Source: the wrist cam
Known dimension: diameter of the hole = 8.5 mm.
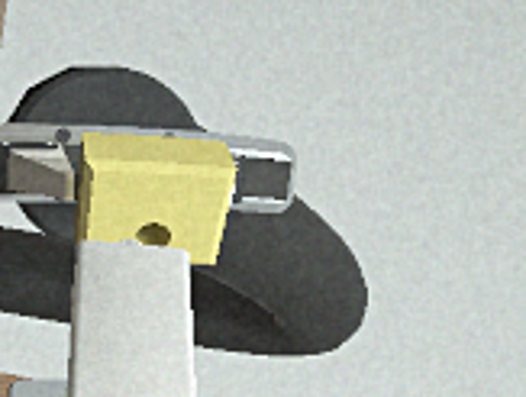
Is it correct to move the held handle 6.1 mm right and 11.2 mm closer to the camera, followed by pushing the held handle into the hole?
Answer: Not yet. That move goes the wrong way. Tilt the held handle's rear end 5° right and 6° farther from the camera, pivoting on its tip. Shift the held handle 6.1 mm right and 11.2 mm farther from the camera. Then slide it straight in.
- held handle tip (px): (127, 254)
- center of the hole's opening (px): (152, 237)
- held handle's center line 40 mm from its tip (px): (126, 366)
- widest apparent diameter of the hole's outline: 36 px
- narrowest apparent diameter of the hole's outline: 28 px
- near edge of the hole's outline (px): (150, 223)
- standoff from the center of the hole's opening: 21.1 mm
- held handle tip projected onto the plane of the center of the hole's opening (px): (119, 204)
